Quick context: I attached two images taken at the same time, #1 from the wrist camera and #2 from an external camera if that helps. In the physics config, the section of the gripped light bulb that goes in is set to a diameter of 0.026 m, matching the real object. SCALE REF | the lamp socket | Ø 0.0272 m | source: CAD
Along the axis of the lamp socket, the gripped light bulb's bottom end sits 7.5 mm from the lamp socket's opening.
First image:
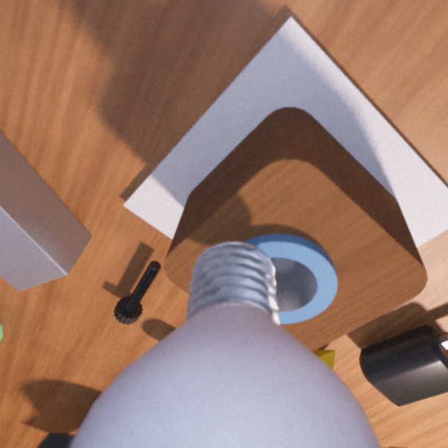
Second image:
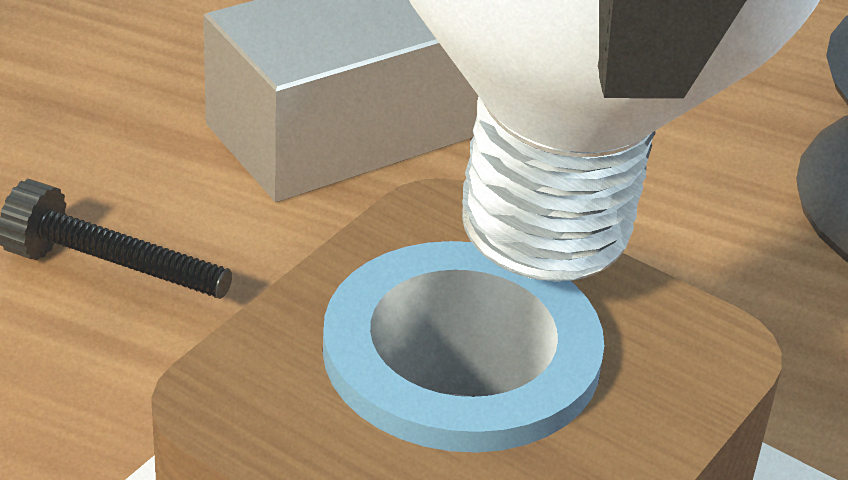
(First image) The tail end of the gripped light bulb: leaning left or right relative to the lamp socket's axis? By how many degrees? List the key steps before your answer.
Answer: Leading end at [233, 270]
50 mm back along its center line: [228, 433]
If it were straight, that would be at [208, 435]
The difference has a component of 20.7 px right
At about 4.73 px/mm, that's 20.7 / 4.73 = 4.4 mm
Its tail end leans asin(4.4 / 50) = 5° that way, so its leading end points left
Answer: right, 5°

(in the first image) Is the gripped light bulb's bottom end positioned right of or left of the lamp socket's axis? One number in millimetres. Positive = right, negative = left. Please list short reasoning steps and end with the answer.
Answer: Leading end at [233, 270], lamp socket at [278, 286]
Gap along the axis ≈ 7.5 mm
Pushed straight in, it lands at [236, 255]
Its miss has a component of 44.5 px left
Scale that way ≈ 2.95 px/mm
Offset = 44.5 / 2.95 = 15.1 mm
Answer: -15.1

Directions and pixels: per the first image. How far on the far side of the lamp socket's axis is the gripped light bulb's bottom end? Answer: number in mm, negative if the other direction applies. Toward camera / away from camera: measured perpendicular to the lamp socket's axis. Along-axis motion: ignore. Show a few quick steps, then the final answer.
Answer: The first image: leading end at [233, 270], lamp socket at [278, 286]
The second image: leading end at [544, 224], lamp socket at [464, 330]
Let g be the gap along the axis, d the offset away from the first image's camera, and s the offset to the right in the first image
s ≈ -15.1 mm
In the first image it looks -4.3 mm out along the axis: 0.72 g + 0.69 d + 0.05 s = -4.3
In the second image it looks 10.4 mm across the axis (right is positive): -0.99 d + 0.16 s = 10.4
Solving: g = 7.5 mm, d = -12.9 mm
Answer: -12.9

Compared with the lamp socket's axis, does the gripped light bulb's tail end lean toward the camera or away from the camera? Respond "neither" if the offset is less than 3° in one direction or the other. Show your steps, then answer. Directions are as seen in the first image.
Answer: Leading end at [233, 270]
50 mm back along its center line: [228, 433]
If it were straight, that would be at [208, 435]
The difference has a component of 3.4 px toward the camera
At about 2.21 px/mm, that's 3.4 / 2.21 = 1.5 mm
Its tail end leans asin(1.5 / 50) = 2° that way, so its leading end points away from the camera
Answer: neither
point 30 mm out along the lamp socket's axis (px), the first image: [276, 362]
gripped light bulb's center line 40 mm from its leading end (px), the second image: [587, 8]
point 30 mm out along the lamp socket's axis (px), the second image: [480, 164]
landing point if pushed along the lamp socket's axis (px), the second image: [539, 262]
